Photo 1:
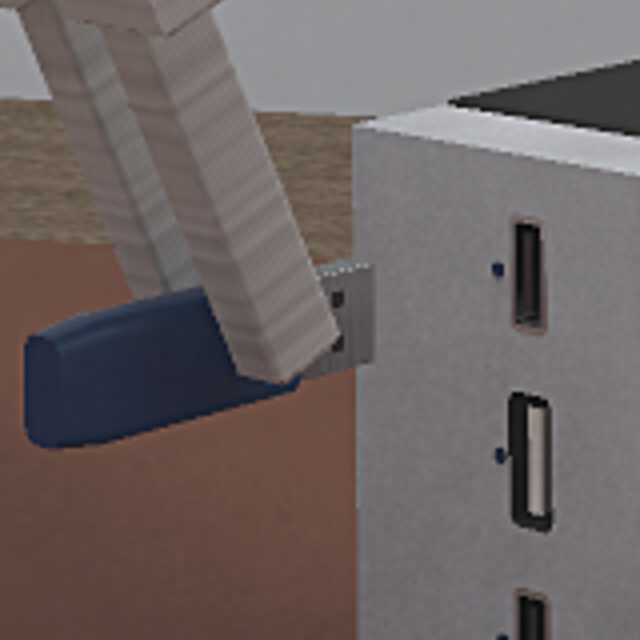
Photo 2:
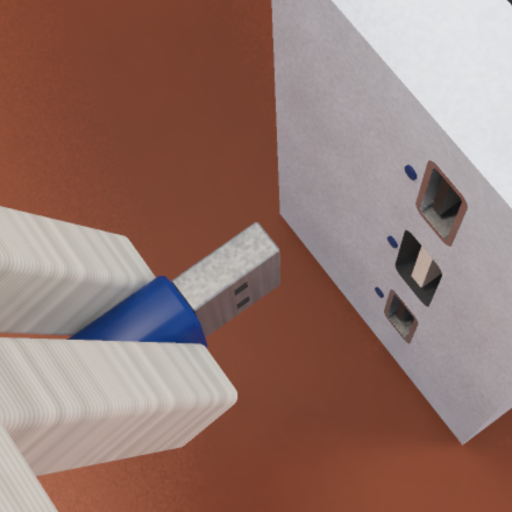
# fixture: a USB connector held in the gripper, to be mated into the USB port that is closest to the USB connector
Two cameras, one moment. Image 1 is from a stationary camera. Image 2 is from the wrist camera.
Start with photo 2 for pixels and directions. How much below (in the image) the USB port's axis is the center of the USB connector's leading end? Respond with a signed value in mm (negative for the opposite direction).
-6.8

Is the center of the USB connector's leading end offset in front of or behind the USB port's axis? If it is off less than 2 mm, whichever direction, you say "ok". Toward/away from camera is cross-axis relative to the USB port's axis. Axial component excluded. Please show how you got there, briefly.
Photo 2: tip at (269, 253), USB port at (440, 205)
Photo 1: tip at (363, 309), USB port at (527, 275)
Let g be the gap along the axis, d the offset away from photo 2's camera, and s the offset downward in photo 2
s ≈ -6.8 mm
In photo 2 it looks 19.3 mm out along the axis: 0.94 g + 0.35 d + 0.01 s = 19.3
In photo 1 it looks -0.9 mm across the axis (down is positive): 0.84 d + 0.54 s = -0.9
Solving: g = 19.4 mm, d = 3.3 mm
Final answer: behind

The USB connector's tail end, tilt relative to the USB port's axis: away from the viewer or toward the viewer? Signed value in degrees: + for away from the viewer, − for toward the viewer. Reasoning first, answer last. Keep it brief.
If it were straight, the USB connector would be seen about 79° from end-on
It's seen about 79° from end-on
Its tail end leans 79 - 79 = 0°
Final answer: 0

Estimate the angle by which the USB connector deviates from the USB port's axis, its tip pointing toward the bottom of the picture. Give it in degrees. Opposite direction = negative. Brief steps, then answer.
Tip at (269, 253)
10 mm back along its center line: (200, 302)
If it were straight, that would be at (200, 301)
The difference has a component of 1.0 px toward the bottom of the picture
At about 8.62 px/mm, that's 1.0 / 8.62 = 0.1 mm
Its tail end leans asin(0.1 / 10) = 1° that way, so its tip points toward the top of the picture
Final answer: -1

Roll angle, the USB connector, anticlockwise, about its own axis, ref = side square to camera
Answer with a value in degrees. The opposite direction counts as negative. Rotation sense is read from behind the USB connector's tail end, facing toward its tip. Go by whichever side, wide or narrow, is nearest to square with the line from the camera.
17
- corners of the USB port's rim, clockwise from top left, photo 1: (513, 220), (541, 226), (542, 329), (514, 323)
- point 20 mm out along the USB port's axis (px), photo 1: (399, 308)
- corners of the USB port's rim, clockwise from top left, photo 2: (433, 165), (463, 200), (446, 241), (420, 210)
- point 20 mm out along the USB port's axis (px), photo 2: (303, 301)
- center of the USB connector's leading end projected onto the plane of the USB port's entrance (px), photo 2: (400, 163)
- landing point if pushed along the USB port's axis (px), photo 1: (488, 277)
